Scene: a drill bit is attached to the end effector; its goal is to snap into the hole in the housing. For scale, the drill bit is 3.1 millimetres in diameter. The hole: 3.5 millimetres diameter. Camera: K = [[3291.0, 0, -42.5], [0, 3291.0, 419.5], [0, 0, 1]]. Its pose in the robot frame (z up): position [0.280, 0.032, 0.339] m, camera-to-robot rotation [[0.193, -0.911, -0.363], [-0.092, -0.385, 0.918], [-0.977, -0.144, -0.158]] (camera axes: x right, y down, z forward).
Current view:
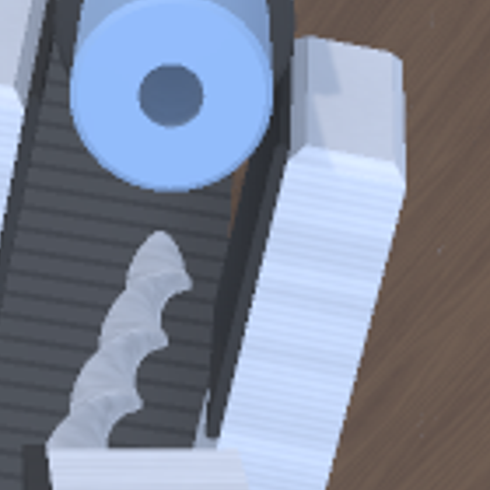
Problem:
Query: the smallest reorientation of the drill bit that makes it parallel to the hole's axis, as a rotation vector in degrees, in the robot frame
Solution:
[7, 1, 3]
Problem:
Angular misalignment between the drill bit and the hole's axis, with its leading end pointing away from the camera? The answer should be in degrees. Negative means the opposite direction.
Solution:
-2
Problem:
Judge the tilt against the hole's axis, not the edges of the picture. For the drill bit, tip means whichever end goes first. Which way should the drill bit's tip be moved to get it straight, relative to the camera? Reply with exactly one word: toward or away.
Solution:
away
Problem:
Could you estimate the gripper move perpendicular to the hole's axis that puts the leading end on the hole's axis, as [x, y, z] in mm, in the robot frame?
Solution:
[4.2, 0.2, 1.0]
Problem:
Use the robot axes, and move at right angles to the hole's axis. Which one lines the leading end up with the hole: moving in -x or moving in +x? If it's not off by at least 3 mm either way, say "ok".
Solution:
+x
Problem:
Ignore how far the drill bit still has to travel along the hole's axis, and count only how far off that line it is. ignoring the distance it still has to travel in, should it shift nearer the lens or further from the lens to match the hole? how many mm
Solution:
nearer the lens, 4 mm
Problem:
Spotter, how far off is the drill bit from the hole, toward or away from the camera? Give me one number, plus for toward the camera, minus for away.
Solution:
-4 mm
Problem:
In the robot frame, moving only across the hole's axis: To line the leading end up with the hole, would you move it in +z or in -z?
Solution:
+z
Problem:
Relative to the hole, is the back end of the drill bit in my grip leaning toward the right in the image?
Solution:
No
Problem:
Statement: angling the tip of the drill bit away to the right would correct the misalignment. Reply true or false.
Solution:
false
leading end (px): (168, 259)
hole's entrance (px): (171, 95)
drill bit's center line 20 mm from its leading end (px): (101, 411)
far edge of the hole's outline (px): (169, 127)
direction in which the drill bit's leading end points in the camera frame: [0.20, -0.38, 0.90]
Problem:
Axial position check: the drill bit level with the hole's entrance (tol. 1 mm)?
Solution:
no
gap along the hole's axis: 15 mm
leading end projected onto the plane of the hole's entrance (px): (171, 173)
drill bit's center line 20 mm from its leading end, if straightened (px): (161, 401)
